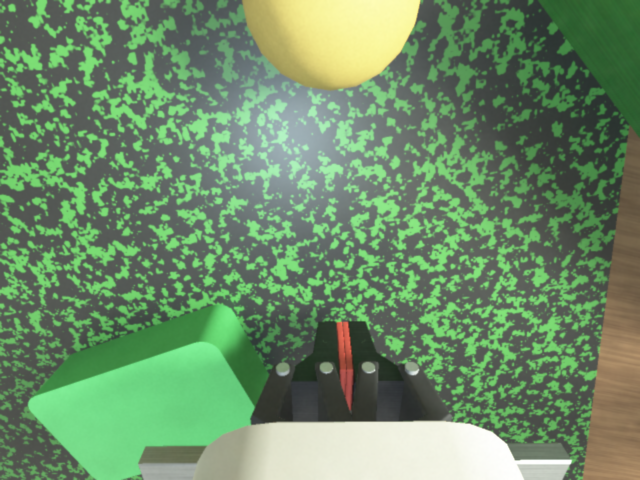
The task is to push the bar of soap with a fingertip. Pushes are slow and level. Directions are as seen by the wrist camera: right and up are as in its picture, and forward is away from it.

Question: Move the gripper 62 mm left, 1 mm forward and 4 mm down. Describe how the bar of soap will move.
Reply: It slides, and turns counterclockwise by about 15° (seen from above).

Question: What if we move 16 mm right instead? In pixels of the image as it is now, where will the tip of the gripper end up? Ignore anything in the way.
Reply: (377, 340)

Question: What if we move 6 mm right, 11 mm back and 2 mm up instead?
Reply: (358, 343)

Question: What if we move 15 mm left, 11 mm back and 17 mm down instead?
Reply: (306, 390)
